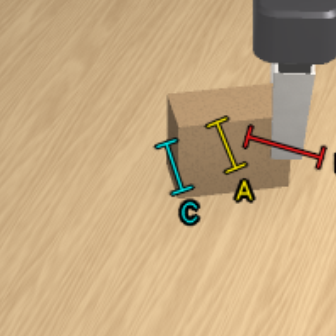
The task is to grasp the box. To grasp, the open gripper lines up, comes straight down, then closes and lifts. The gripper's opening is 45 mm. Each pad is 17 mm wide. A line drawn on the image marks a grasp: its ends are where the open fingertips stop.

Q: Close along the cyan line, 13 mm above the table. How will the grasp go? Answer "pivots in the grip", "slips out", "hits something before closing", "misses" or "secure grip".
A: secure grip
